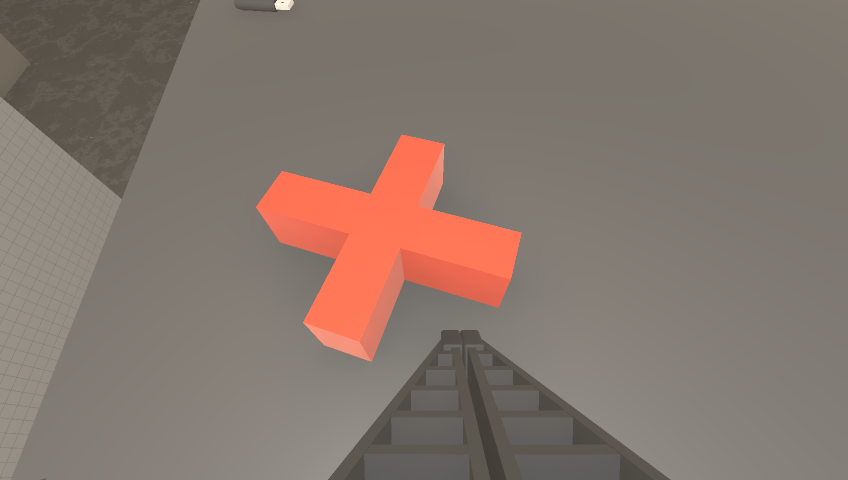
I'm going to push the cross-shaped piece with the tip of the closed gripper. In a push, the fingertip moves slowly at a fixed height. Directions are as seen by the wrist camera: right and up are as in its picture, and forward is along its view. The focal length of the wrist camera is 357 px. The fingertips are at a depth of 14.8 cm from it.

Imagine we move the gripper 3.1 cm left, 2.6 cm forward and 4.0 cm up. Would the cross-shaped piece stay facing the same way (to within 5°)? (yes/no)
yes
